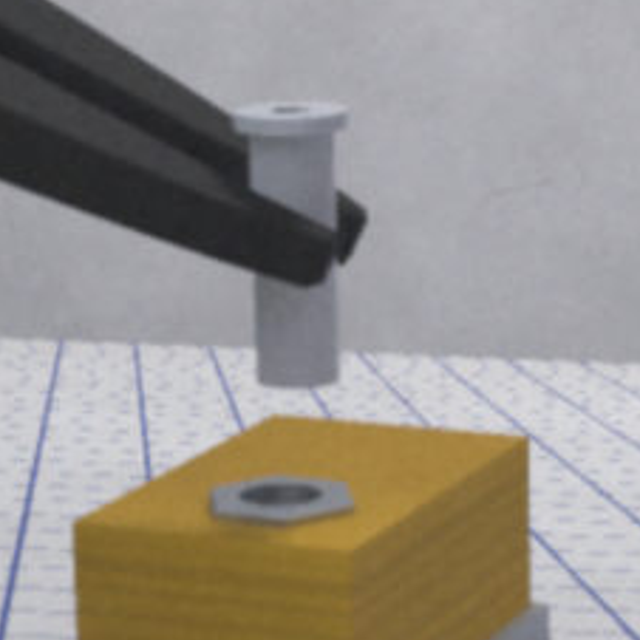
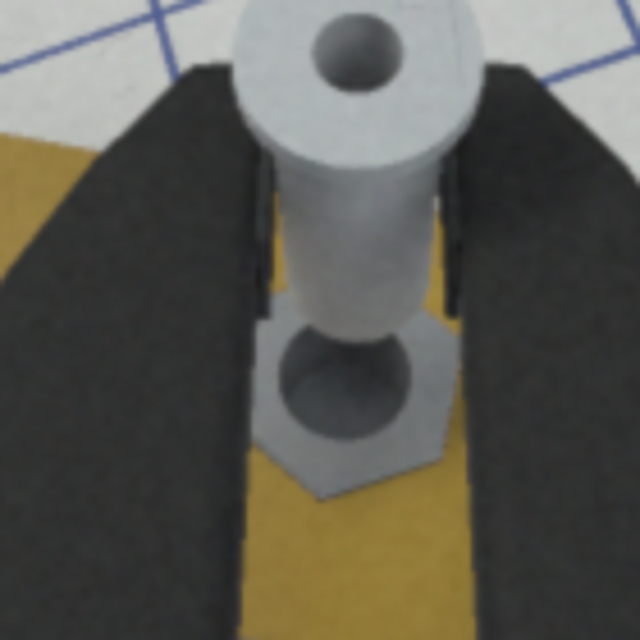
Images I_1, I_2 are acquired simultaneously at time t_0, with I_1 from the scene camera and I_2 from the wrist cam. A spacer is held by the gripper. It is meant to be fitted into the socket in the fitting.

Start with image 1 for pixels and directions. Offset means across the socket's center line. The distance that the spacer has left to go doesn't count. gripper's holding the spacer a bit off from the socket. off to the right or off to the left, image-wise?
to the right
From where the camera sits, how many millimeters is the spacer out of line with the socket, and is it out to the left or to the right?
2.4 mm, to the right
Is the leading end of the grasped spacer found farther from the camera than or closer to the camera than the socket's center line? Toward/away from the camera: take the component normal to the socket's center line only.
closer
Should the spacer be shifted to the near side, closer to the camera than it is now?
No
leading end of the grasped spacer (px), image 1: (298, 379)
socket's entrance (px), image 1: (280, 494)
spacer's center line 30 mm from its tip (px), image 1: (291, 130)
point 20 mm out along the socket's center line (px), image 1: (276, 332)
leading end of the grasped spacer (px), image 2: (357, 274)
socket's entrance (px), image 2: (344, 376)
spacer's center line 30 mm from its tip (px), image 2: (357, 74)
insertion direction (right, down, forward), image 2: [0.00, 0.43, 0.90]
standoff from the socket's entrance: 14.5 mm
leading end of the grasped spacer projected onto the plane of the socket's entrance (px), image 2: (357, 342)
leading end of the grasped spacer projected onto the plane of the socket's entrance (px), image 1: (301, 497)
